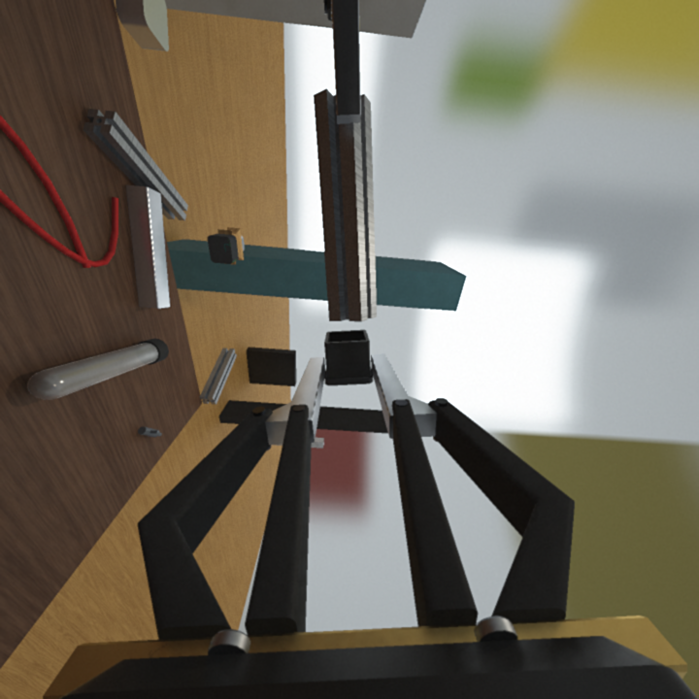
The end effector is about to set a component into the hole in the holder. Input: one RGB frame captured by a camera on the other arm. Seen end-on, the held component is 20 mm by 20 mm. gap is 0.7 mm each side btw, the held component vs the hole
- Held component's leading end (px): (353, 318)
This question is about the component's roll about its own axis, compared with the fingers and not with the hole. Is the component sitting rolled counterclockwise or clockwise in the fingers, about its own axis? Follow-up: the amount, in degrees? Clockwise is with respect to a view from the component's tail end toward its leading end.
Clockwise, 30°
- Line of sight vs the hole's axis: 74°
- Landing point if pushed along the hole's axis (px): (354, 337)
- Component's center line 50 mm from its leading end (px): (348, 223)
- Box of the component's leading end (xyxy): [329, 316, 376, 321]
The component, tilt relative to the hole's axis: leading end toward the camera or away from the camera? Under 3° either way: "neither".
Toward
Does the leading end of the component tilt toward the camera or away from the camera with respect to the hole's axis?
Toward
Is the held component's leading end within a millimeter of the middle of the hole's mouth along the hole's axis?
No
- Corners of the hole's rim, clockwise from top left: (329, 332), (363, 330), (366, 340), (327, 342)
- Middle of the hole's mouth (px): (346, 335)
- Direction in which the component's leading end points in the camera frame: [0.05, 0.97, 0.24]
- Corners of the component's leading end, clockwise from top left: (329, 321), (346, 316), (376, 316), (361, 321)
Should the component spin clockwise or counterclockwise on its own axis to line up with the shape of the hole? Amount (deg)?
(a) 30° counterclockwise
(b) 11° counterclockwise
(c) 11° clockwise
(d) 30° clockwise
a
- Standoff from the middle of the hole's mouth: 10.8 mm
